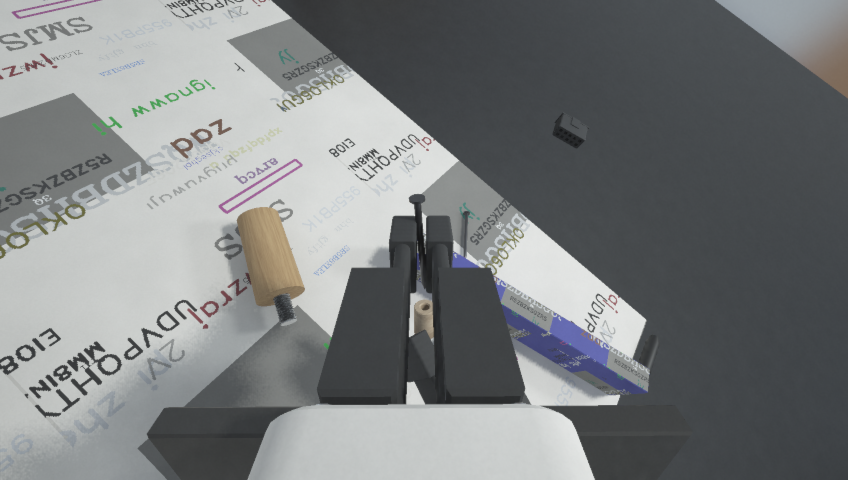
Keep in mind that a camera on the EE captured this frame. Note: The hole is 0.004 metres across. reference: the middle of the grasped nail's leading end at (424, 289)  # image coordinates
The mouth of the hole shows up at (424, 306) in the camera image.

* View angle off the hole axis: 47 degrees
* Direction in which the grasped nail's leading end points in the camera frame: [0.07, 0.81, 0.59]
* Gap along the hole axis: 9.1 mm
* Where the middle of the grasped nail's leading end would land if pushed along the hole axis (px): (424, 304)
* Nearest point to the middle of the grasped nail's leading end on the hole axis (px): (424, 291)
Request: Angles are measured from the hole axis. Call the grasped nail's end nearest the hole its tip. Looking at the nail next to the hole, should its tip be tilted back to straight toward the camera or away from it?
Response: Its tip should be tilted back toward the camera.
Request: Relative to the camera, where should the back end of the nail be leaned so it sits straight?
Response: Away from the camera
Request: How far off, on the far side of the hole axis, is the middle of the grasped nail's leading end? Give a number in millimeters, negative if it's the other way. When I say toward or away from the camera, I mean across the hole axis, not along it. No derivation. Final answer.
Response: 1.1
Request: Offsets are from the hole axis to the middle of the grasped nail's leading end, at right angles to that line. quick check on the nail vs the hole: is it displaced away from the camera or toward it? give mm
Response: away from the camera, 1.1 mm
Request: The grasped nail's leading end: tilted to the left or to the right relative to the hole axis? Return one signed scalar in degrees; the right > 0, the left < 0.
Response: 4
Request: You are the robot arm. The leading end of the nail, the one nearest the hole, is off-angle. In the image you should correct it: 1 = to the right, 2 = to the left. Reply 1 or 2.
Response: 2
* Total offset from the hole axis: 1.1 mm
